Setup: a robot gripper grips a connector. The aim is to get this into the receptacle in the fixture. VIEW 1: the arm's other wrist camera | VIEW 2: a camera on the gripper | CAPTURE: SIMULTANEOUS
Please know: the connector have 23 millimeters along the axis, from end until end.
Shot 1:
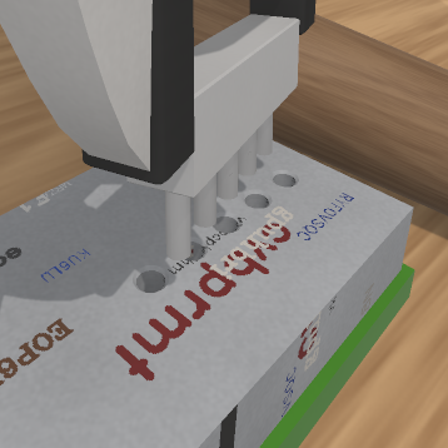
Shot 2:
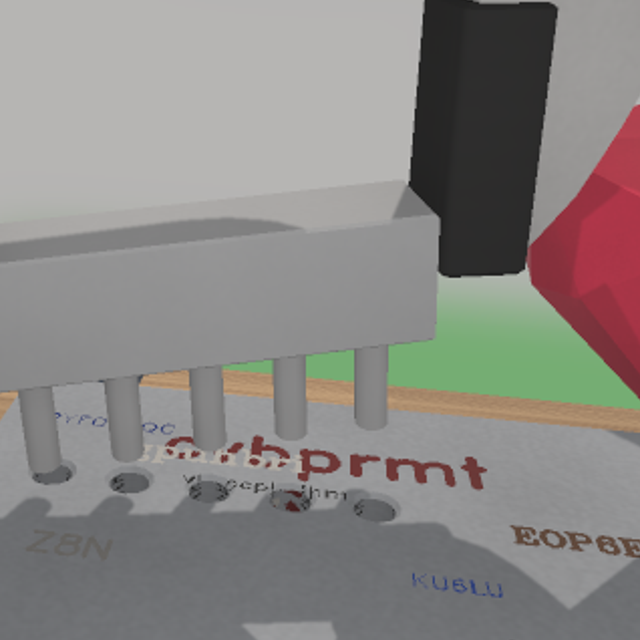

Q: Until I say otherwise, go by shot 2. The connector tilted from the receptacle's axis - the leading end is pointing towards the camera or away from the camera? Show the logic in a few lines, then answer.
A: If it were straight, the connector would be seen about 60° from end-on
It's seen about 53° from end-on
Its rear end leans 60 - 53 = 7° towards the camera, so its leading end points away from the camera
Answer: away
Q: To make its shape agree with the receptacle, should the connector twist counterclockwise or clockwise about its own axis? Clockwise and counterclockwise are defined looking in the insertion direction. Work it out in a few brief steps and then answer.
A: Across its leading end, its midline runs from (29, 464) to (385, 419)
Matched to the receptacle, that would run from (37, 433) to (395, 450)
So it's rolled about 16° counterclockwise
Answer: clockwise
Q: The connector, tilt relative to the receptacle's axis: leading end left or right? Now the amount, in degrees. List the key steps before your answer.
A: Leading end at (210, 441)
20 mm back along its center line: (198, 255)
If it were straight, that would be at (215, 246)
The difference has a component of 16.5 px left
At about 11.04 px/mm, that's 16.5 / 11.04 = 1.5 mm
Its rear end leans asin(1.5 / 20) = 4° that way, so its leading end points right
Answer: right, 4°
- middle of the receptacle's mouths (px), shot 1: (226, 222)
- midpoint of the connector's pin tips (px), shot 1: (227, 194)
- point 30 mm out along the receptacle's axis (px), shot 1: (238, 43)
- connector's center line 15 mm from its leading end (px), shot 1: (227, 101)
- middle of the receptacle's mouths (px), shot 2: (209, 488)
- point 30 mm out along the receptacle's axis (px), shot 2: (216, 195)
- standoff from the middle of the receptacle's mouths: 5.1 mm
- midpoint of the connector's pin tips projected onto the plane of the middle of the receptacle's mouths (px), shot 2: (208, 488)
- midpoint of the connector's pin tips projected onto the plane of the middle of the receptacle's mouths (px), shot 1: (225, 221)
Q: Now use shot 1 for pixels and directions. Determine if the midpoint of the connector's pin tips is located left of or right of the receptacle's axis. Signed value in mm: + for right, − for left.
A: -0.1
